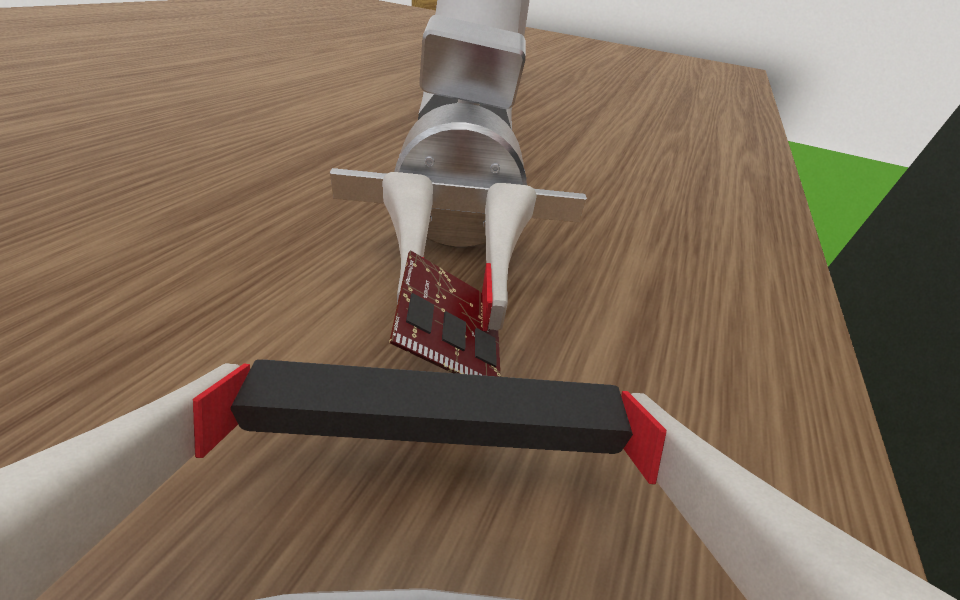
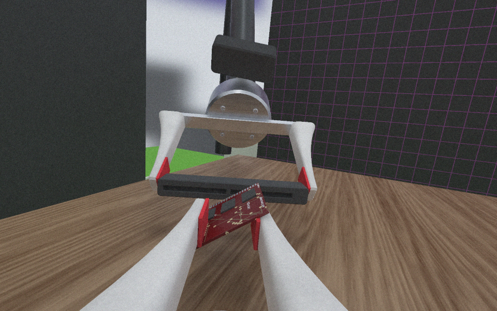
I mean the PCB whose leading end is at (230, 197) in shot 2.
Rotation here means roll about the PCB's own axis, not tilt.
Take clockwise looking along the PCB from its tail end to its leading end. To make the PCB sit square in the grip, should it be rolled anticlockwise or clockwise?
clockwise
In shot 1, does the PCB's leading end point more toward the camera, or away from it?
toward
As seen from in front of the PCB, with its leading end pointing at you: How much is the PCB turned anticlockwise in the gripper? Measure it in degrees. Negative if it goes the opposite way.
-32
